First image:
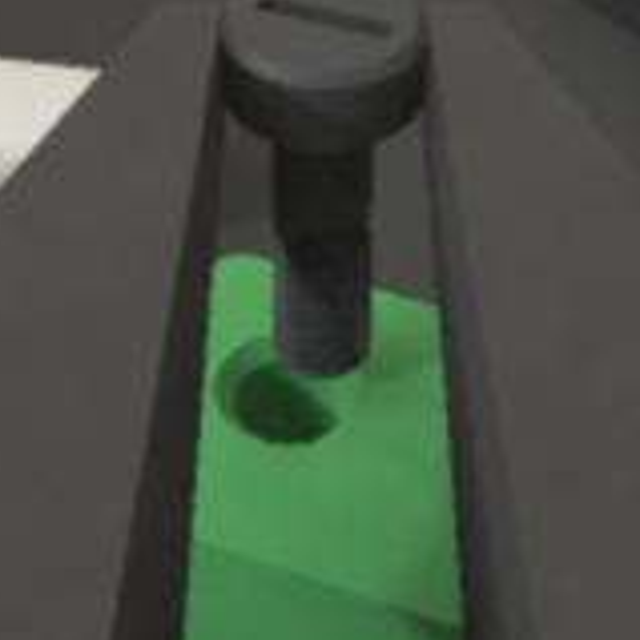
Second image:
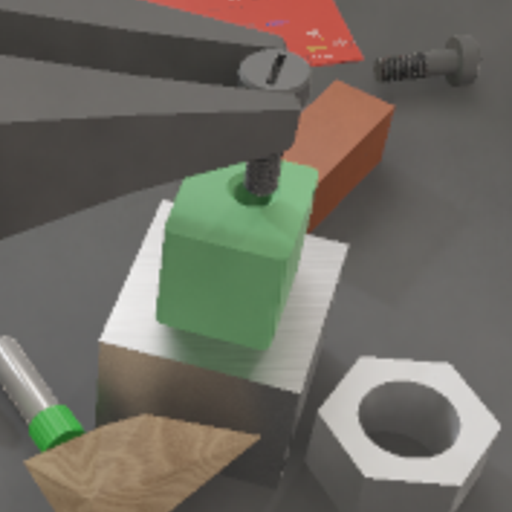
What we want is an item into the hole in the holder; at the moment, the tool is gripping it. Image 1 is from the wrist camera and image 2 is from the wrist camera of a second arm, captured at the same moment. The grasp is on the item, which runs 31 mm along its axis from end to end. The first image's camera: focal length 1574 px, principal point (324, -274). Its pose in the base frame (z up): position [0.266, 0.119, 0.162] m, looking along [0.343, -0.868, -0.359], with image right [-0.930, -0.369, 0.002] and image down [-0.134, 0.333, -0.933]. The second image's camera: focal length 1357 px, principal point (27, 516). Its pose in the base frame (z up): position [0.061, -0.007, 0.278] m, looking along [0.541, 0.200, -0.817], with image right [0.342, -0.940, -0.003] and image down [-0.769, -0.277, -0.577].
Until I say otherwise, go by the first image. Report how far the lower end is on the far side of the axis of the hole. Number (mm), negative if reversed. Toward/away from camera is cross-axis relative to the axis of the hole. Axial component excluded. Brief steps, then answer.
The first image: lower end at (322, 345), hole at (290, 386)
The second image: lower end at (260, 185), hole at (253, 188)
Let g be the gap along the axis, d the offset away from the first image's camera, and s the offset to the right in the first image
s ≈ 2.6 mm
In the first image it looks 3.0 mm out along the axis: 0.72 g + 0.69 d - 0.01 s = 3.0
In the second image it looks 1.5 mm across the axis (right is positive): 0.97 d + 0.25 s = 1.5
Solving: g = 3.4 mm, d = 0.9 mm
=> 0.9
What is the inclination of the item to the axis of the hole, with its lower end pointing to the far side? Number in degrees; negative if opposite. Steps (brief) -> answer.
If it were straight, the item would be seen about 48° from end-on
It's seen about 45° from end-on
Its upper end leans 48 - 45 = 3° to the near side, so its lower end points to the far side
=> 3
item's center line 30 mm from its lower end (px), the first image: (324, 29)
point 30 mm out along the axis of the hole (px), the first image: (287, 66)
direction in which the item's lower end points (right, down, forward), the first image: [-0.01, 0.92, 0.39]
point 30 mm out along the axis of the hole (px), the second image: (272, 79)
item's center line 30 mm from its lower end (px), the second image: (275, 73)
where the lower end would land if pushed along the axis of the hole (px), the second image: (258, 196)
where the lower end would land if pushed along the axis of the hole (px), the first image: (321, 378)
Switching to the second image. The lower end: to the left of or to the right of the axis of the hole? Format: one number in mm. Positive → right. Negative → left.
1.5
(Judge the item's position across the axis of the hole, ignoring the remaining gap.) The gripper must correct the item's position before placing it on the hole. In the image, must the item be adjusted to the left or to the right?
To the left
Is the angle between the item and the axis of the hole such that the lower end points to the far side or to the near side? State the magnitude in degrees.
far side, 1°
